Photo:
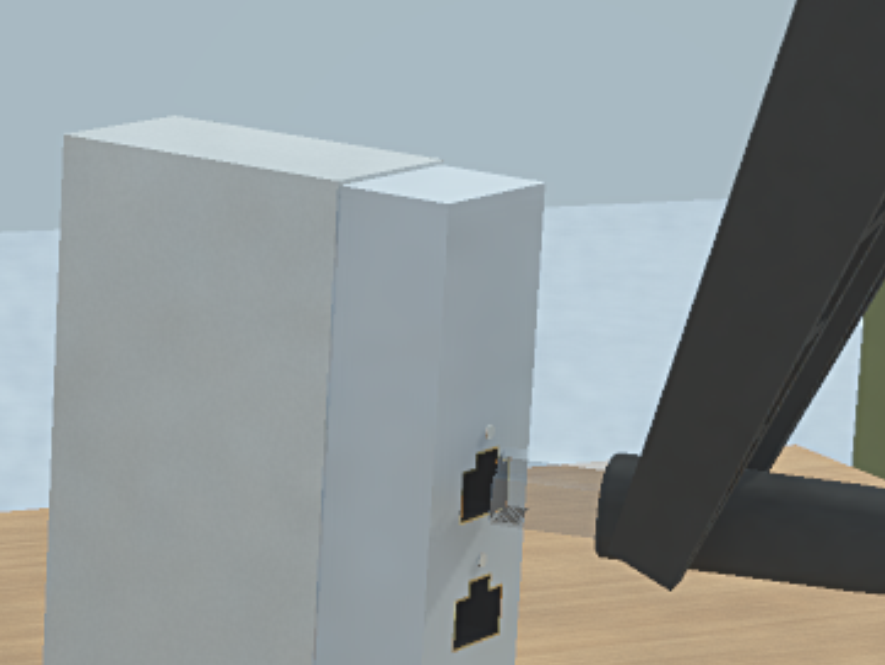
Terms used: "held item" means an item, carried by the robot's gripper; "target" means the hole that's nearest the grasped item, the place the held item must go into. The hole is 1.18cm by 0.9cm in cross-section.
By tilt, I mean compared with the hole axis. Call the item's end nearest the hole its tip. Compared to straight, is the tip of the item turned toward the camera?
Yes
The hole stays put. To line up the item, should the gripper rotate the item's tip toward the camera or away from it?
Rotate the tip 21.7° away from the camera.
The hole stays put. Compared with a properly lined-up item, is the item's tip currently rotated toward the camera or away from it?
The tip is rotated 21.7° toward the camera.
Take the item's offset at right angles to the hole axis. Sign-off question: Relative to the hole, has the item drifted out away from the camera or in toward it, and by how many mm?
In toward the camera, 1.9 mm
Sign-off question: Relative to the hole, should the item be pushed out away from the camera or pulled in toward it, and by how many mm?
Out away from the camera, 1.9 mm
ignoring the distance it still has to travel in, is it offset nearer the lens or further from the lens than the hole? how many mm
nearer the lens, 1.9 mm
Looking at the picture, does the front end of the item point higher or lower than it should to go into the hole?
lower
